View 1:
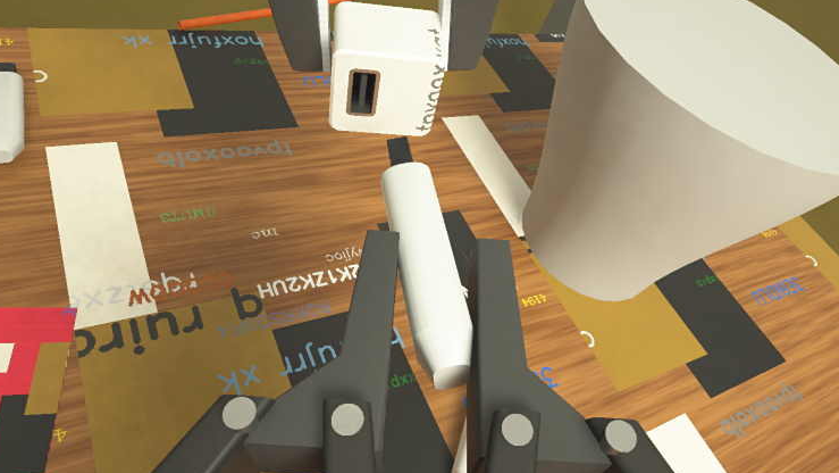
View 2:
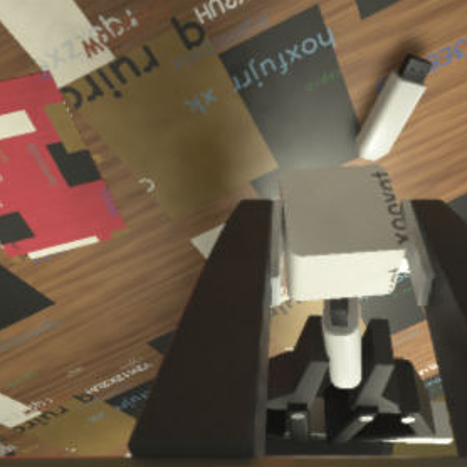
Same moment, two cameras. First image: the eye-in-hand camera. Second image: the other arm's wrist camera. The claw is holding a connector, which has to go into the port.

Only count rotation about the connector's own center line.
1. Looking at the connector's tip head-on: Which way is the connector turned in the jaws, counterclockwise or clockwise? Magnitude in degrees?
Clockwise, 7 degrees
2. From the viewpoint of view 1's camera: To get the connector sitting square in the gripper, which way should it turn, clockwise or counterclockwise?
Clockwise
